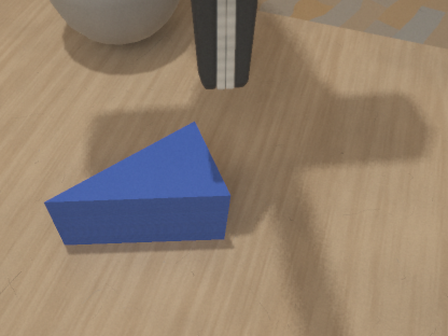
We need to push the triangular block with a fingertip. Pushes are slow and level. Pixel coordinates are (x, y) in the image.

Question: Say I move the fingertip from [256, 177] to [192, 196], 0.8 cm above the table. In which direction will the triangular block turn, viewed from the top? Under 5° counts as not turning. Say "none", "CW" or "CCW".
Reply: none
